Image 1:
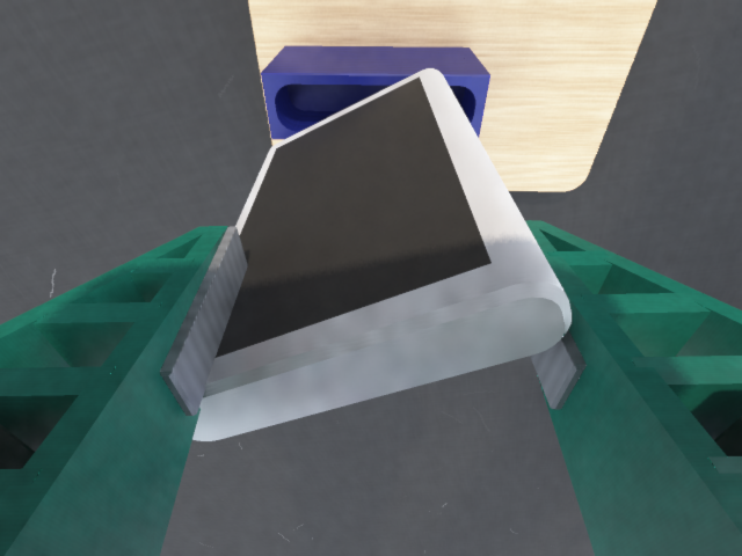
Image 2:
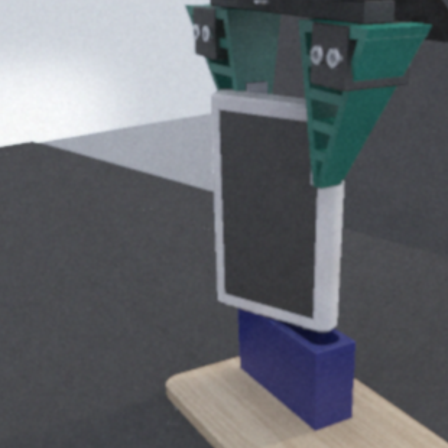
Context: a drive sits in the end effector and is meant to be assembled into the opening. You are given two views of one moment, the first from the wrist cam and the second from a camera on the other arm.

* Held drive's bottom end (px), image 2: [275, 312]
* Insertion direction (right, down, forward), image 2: [0.01, 0.90, 0.44]
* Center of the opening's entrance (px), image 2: [292, 317]
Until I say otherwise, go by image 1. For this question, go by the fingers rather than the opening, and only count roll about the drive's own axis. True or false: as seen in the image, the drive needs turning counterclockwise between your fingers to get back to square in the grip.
False
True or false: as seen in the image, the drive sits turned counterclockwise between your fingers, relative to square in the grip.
True
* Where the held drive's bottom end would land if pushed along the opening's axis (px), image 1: [354, 125]
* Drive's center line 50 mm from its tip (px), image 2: [275, 190]
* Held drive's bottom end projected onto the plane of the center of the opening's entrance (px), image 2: [275, 315]
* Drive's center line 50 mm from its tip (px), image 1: [348, 228]
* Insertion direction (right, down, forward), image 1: [0.02, -0.66, 0.75]
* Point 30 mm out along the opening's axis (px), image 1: [372, 155]
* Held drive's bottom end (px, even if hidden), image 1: [354, 127]
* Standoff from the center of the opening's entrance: 1 mm
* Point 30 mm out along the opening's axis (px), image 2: [292, 246]
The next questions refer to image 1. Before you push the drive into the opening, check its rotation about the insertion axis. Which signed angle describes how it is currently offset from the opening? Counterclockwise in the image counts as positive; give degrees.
+26°
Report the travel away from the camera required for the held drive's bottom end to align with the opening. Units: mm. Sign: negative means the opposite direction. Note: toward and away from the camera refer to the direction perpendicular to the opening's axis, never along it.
-5
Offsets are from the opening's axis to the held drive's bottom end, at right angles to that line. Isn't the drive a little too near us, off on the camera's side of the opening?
No
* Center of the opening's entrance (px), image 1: [374, 109]
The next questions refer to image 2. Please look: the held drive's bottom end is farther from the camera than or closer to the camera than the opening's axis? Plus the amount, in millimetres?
Farther, 3 mm
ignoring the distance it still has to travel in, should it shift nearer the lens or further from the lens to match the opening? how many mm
nearer the lens, 3 mm
